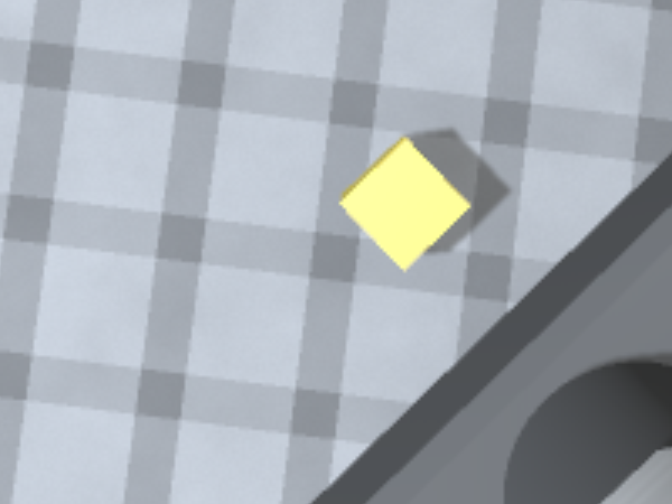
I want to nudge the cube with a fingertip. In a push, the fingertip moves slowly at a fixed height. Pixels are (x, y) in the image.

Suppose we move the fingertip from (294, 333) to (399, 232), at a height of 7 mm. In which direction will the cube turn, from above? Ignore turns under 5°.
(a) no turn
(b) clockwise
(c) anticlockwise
c
